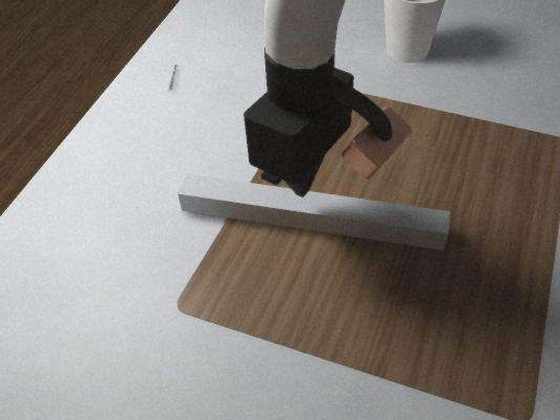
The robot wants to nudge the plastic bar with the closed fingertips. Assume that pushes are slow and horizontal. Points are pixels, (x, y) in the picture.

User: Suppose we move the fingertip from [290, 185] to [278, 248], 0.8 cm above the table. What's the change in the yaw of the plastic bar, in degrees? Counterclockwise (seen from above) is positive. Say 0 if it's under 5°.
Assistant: 32
